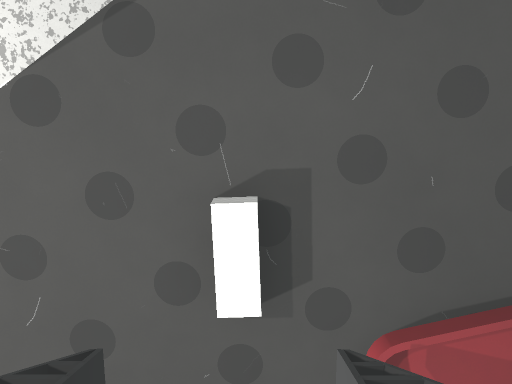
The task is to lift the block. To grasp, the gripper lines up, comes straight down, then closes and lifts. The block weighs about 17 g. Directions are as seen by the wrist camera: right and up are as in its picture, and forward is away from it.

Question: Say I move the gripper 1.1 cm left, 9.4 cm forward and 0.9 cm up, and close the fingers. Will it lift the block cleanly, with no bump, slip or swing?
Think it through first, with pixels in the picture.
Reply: Open fingertips: [151, 269] and [278, 269]
Their height above the table: 0.8 cm
Way in: clear.
The fingers overlap it by 0.6 cm from their tips.
Width at the pads: 2.2 cm
Once gripped, the pads press on it head-on.
Weight: about 17 g
Center of mass: [237, 256], 0.6 cm horizontally from the middle of where it's gripped
The pads can hold that.
Answer: Yes

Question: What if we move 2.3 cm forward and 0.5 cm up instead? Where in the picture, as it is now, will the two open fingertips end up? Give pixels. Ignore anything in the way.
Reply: [130, 321] and [322, 321]

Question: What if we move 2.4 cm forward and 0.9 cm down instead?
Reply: [130, 362] and [322, 363]

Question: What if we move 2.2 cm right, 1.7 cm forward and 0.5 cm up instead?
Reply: [193, 327] and [395, 327]

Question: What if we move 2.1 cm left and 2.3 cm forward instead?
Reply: [66, 336] and [259, 337]

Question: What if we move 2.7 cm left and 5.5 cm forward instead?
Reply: [89, 308] and [245, 309]

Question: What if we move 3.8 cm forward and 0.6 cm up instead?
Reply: [142, 306] and [316, 307]

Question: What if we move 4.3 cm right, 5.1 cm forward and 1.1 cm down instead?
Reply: [258, 338] and [418, 338]
